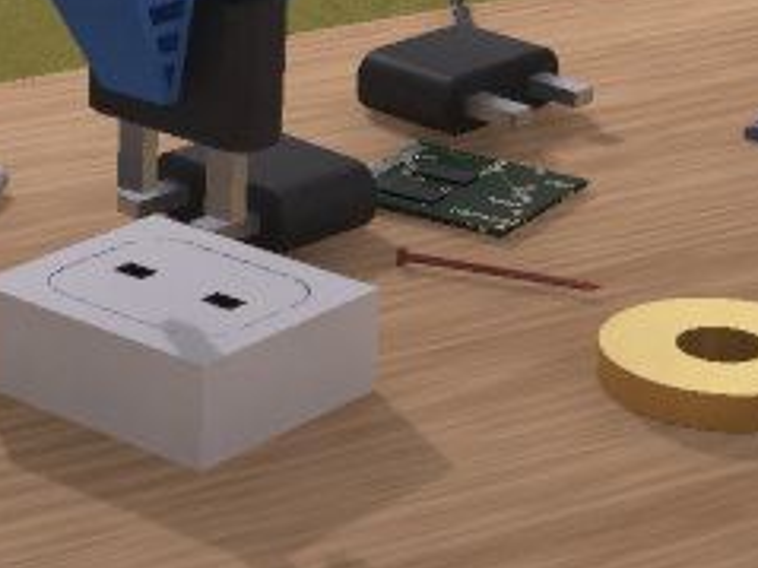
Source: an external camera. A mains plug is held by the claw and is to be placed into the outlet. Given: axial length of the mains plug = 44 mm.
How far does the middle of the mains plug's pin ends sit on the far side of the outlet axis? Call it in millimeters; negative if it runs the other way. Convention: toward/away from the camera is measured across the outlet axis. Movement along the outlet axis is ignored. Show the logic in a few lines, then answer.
Tip at (180, 204), outlet at (178, 285)
Gap along the axis ≈ 15.7 mm
Pushed straight in, it lands at (179, 283)
Its miss has a component of 2.3 px farther from the camera
Scale that way ≈ 2.03 px/mm
Offset = 2.3 / 2.03 = 1.1 mm
=> 1.1
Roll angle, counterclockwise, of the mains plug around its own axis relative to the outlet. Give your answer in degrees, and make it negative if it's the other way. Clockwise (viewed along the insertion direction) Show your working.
Across its tip, its midline runs from (124, 185) to (237, 223)
Matched to the outlet, that would run from (124, 185) to (237, 223)
So it's rolled about 0°
=> 0
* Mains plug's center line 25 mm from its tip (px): (185, 74)
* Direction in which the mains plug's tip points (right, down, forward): [-0.04, 0.97, 0.25]
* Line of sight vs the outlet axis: 68°
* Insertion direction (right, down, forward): [-0.01, 0.96, 0.28]
